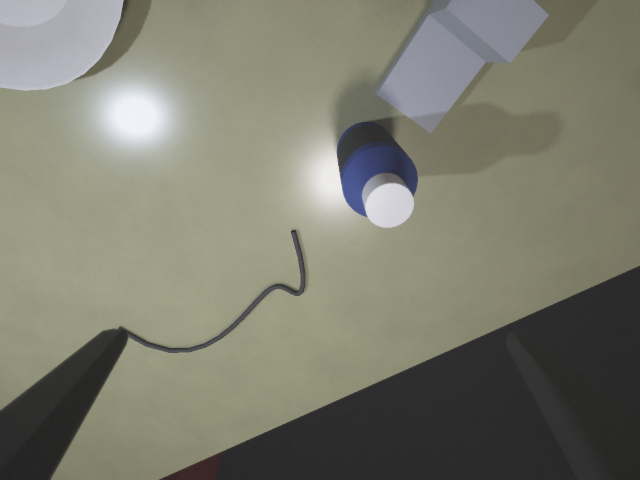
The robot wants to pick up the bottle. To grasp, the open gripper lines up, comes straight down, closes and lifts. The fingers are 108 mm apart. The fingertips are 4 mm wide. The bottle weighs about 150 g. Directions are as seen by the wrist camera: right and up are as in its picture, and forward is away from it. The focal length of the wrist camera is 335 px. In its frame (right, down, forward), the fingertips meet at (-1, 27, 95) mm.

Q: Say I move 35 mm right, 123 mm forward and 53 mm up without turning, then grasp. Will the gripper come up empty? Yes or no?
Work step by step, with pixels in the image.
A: Open fingertips: (289, 198) and (455, 200)
Their height above the table: 101 mm
Way in: clear.
The fingers overlap it by 24 mm from their tips.
Width at the pads: 30 mm
Once gripped, the pads press on it about 20° from head-on.
Weight: about 150 g
Center of mass: (372, 168), 5 mm horizontally from the middle of where it's gripped
The pads can hold that.
Answer: No

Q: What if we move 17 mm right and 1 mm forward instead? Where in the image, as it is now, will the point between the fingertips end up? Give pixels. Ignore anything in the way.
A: (377, 334)

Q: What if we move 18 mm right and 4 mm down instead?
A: (379, 349)
